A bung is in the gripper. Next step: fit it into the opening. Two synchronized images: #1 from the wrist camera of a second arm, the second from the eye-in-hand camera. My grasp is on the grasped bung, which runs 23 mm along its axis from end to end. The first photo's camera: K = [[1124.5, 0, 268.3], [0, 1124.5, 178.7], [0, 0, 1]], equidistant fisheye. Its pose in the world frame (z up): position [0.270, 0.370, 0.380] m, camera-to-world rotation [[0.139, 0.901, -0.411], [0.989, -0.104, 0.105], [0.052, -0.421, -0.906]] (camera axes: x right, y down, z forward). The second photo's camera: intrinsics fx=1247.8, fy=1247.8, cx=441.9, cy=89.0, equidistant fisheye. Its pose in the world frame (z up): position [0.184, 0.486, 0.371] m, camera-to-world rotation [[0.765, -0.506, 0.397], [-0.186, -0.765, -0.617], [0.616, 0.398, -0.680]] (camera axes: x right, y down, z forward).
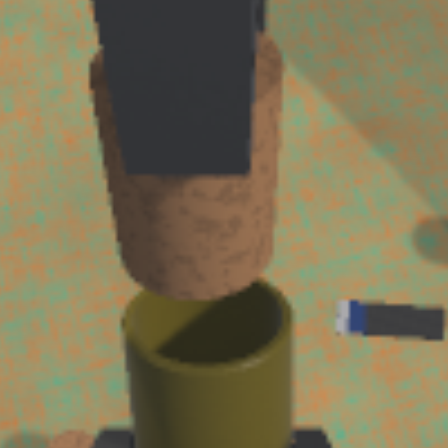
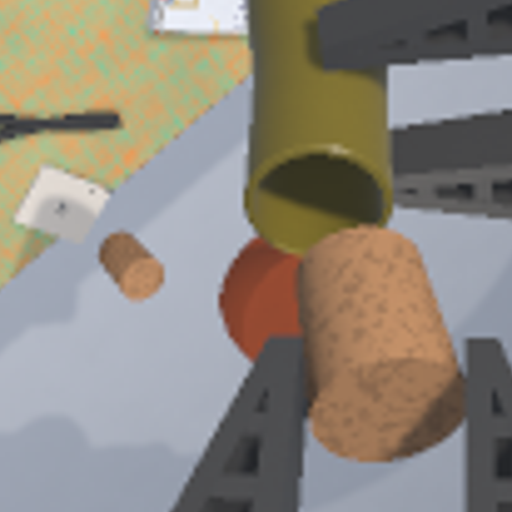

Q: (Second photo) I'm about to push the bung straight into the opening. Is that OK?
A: No. Swing the bung's tail end 7° left, pivoting on its leading end. Move the bung 5.2 mm left. Then push it straight in.
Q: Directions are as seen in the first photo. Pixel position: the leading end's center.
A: (196, 246)
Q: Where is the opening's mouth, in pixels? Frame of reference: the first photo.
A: (207, 316)
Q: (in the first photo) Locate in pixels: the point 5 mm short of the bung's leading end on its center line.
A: (194, 210)
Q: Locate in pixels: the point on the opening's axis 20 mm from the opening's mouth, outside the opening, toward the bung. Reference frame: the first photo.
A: (201, 168)
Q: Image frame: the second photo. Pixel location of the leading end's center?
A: (359, 275)
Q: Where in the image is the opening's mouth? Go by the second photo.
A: (318, 205)
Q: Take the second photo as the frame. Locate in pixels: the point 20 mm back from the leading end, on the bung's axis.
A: (386, 394)
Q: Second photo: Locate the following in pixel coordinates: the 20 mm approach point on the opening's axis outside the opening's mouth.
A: (318, 313)
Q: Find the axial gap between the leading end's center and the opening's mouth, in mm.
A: 13.4 mm
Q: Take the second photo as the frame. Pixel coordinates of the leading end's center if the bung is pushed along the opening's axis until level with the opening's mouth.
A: (357, 205)
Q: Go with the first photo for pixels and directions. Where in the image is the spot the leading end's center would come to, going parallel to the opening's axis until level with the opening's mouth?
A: (201, 344)
